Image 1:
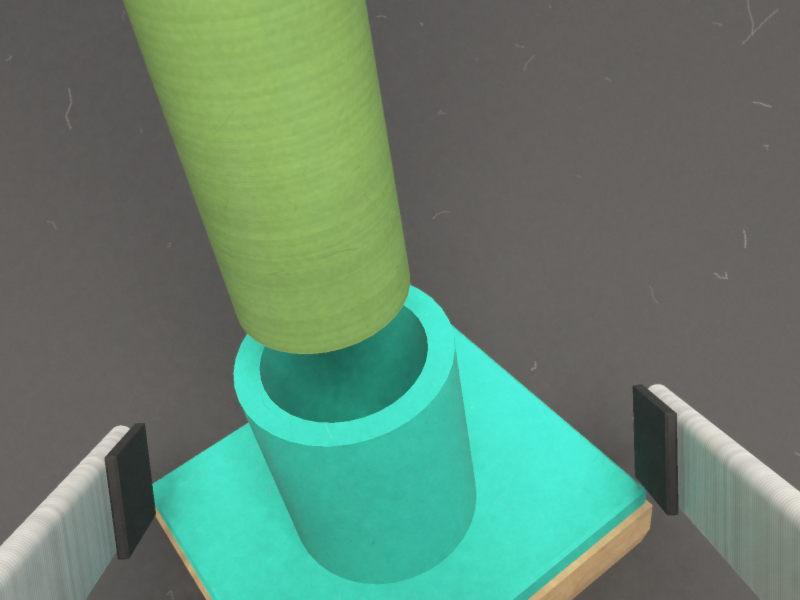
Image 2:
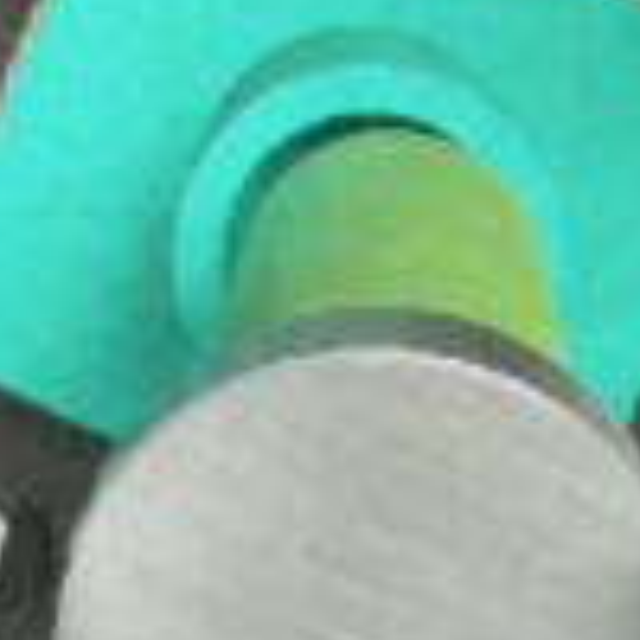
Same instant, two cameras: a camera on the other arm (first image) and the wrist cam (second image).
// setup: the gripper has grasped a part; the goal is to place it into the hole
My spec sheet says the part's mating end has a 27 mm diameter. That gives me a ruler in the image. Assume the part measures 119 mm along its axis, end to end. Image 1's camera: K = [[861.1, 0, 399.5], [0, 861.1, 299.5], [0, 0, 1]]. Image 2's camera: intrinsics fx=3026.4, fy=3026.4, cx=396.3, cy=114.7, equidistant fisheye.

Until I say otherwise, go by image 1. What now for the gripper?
Shift the part 2.0 mm farther from the camera. Then slide it straight in.

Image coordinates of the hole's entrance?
(343, 353)

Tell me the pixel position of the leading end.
(322, 289)

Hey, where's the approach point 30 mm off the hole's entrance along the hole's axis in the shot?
(304, 216)

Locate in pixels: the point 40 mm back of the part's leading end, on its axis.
(260, 47)

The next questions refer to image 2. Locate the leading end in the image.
(391, 277)

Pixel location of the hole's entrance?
(368, 259)

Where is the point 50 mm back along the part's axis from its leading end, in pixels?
(385, 394)

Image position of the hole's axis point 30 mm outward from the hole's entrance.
(375, 316)

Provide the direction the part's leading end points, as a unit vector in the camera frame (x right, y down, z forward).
[0.01, -0.12, 0.99]

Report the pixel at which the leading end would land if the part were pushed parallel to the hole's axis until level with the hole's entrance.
(386, 247)

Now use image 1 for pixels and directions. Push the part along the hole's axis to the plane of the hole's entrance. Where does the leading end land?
(343, 362)

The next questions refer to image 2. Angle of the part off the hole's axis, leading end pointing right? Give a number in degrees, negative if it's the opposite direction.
+2.0

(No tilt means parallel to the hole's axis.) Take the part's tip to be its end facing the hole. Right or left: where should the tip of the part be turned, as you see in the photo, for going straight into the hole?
left
